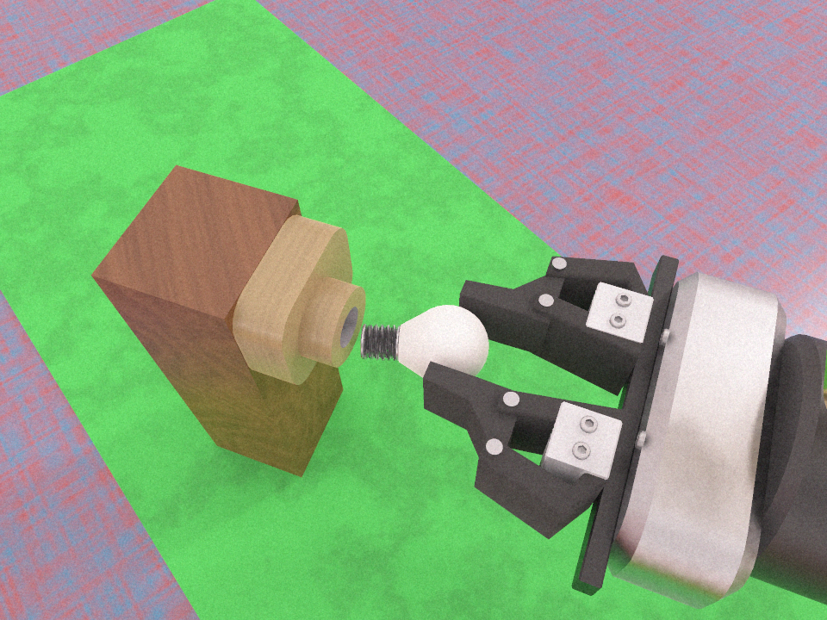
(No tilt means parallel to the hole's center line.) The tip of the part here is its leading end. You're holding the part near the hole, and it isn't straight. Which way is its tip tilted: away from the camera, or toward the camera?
toward
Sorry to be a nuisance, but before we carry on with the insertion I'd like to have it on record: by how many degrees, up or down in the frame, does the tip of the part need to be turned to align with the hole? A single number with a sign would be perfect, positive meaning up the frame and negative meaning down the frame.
+15°
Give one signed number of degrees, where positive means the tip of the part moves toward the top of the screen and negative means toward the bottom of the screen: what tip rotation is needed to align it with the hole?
15
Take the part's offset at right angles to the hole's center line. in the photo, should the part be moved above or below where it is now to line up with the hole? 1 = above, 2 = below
1
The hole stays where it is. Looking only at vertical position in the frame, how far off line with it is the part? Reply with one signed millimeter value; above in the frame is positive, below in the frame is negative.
-3 mm
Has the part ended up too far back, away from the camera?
Yes
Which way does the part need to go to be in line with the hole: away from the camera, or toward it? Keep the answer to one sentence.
It needs to go toward the camera.
